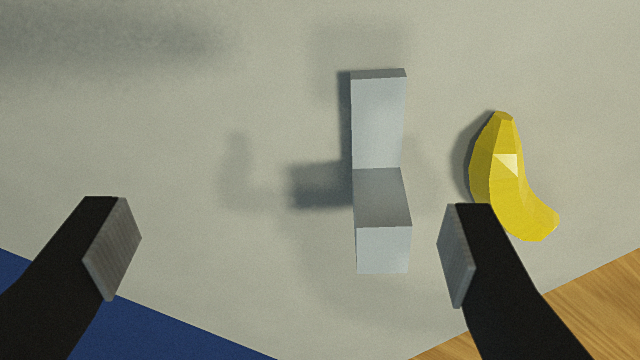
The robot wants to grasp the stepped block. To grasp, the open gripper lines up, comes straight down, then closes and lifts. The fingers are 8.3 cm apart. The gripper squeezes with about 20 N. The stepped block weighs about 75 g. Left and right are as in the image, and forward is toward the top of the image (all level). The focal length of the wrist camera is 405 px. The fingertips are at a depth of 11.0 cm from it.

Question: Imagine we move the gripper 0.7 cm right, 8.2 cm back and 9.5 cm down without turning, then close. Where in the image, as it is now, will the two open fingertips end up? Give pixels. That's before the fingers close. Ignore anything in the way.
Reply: (249, 201) and (392, 203)

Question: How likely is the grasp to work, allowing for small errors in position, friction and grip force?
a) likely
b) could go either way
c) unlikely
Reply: c

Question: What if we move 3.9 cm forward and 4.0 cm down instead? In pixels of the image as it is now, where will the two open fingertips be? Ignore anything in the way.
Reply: (147, 23) and (437, 27)

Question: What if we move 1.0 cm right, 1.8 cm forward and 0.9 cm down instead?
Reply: (163, 144) and (484, 150)
